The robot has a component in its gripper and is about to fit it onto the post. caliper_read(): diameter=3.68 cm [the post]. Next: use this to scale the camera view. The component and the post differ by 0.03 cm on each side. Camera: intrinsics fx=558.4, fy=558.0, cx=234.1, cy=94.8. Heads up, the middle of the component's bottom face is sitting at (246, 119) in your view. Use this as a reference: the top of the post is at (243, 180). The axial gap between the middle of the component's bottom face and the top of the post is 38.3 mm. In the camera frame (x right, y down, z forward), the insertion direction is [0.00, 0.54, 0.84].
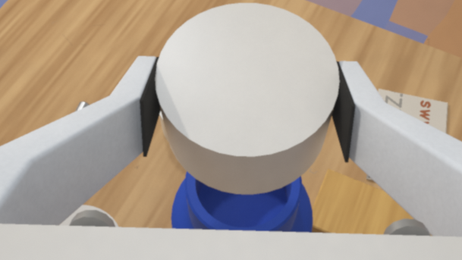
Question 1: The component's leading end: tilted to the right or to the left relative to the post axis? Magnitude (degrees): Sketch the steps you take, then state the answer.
Leading end at (246, 119)
20 mm back along its center line: (246, 76)
If it were straight, that would be at (247, 74)
The difference has a component of 0.9 px to the left
At about 4.45 px/mm, that's 0.9 / 4.45 = 0.2 mm
Its top leans asin(0.2 / 20) = 1° that way, so its leading end points to the right
Answer: right, 1°
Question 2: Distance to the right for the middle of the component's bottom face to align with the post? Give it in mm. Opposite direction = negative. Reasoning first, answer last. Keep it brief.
Leading end at (246, 119), post at (243, 180)
Gap along the axis ≈ 38.3 mm
Pushed straight on, it lands at (243, 181)
Its miss has a component of 0.1 px to the right
Scale that way ≈ 3.2 px/mm
Offset = 0.1 / 3.2 = 0.0 mm
Answer: 0.0
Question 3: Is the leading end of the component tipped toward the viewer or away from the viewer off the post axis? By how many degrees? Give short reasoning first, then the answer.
If it were straight, the component would be seen about 30° from end-on
It's seen about 29° from end-on
Its top leans 30 - 29 = 1° toward the viewer, so its leading end points away from the viewer
Answer: away, 1°
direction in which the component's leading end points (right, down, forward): [0.01, 0.52, 0.85]
